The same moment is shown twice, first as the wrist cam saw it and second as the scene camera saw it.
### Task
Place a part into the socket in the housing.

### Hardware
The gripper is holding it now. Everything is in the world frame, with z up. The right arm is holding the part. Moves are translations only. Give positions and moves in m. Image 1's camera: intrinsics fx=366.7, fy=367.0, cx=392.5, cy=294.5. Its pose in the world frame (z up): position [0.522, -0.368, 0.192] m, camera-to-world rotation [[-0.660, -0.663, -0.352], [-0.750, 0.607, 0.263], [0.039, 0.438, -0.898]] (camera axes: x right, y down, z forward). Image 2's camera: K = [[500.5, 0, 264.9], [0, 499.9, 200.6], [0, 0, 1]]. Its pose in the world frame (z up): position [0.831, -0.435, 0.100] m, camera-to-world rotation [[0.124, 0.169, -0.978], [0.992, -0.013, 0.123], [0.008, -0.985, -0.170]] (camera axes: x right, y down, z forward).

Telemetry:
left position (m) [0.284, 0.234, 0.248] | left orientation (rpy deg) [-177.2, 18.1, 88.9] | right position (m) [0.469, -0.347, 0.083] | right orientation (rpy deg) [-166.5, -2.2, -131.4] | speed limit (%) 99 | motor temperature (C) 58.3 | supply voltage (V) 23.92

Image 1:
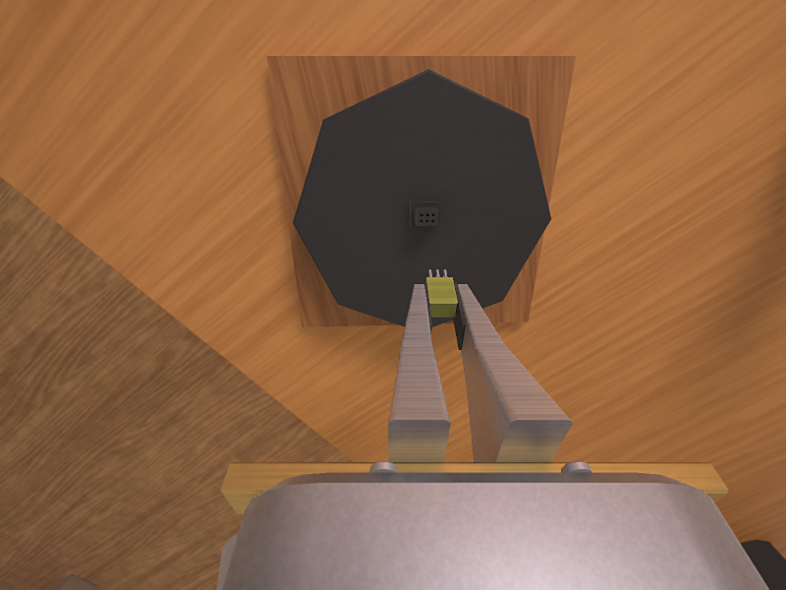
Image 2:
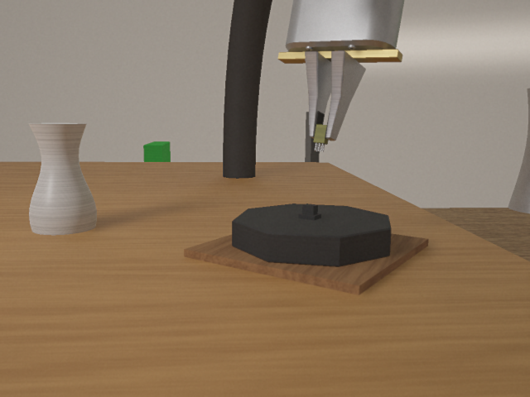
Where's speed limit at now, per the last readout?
99%
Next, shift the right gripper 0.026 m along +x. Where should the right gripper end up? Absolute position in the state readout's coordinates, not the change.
[0.495, -0.347, 0.083]
